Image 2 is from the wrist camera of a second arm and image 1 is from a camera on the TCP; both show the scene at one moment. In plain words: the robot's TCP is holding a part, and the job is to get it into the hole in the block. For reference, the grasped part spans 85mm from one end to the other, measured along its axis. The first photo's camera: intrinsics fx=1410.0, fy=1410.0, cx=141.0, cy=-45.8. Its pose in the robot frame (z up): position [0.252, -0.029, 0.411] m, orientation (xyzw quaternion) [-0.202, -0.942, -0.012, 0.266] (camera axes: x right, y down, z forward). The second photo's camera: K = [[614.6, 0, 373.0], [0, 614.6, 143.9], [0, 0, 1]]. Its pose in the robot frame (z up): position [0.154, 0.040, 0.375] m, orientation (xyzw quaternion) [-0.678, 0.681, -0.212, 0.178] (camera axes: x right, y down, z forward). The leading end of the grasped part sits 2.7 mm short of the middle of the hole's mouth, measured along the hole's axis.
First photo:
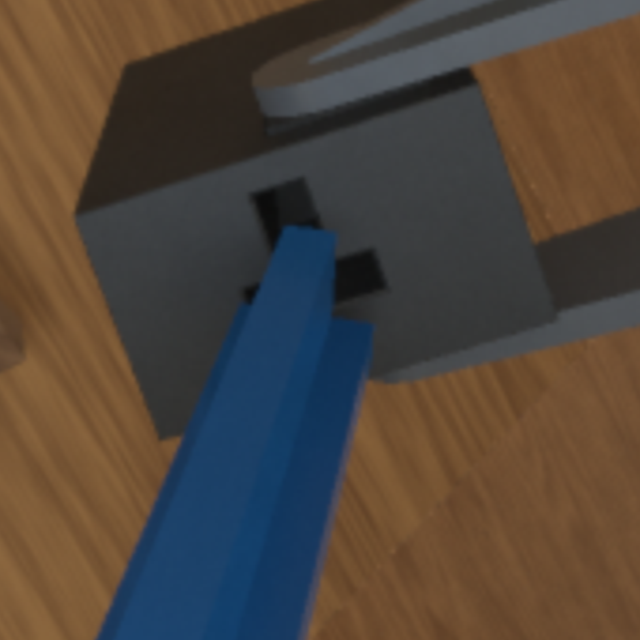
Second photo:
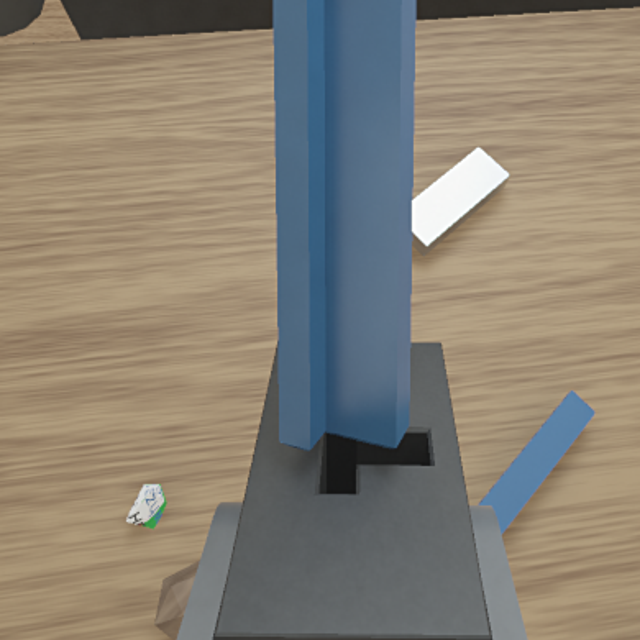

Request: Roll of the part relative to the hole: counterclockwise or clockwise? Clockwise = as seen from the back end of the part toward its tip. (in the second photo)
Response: Clockwise
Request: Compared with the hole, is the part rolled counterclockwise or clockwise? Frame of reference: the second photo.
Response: Clockwise
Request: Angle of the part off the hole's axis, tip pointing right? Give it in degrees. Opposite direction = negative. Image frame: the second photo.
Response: 1
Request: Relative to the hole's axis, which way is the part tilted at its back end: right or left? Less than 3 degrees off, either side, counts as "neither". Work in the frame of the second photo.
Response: neither
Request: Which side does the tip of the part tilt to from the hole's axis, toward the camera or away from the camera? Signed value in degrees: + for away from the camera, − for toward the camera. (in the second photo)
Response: -13
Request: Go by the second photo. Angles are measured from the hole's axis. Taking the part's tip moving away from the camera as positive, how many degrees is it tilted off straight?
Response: -13°
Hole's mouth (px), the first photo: [299, 250]
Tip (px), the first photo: [309, 286]
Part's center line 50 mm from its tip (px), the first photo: [216, 554]
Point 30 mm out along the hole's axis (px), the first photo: [310, 361]
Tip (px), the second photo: [352, 430]
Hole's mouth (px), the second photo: [376, 445]
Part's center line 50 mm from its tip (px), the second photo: [353, 104]
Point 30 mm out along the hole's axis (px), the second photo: [382, 278]
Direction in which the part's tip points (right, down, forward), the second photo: [-0.01, 0.99, 0.13]
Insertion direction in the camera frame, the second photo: [-0.03, 0.94, 0.35]
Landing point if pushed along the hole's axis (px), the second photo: [352, 444]
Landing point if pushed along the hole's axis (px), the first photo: [308, 277]
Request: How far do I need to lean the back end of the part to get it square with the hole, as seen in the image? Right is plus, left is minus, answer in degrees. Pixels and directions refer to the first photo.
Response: 12°
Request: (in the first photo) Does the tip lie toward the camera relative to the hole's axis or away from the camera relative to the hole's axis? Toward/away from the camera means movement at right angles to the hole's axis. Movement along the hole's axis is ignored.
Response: Away
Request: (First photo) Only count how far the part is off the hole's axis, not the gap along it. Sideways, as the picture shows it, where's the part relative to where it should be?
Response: Too far right
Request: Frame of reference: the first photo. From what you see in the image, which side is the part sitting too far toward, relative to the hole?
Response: The right
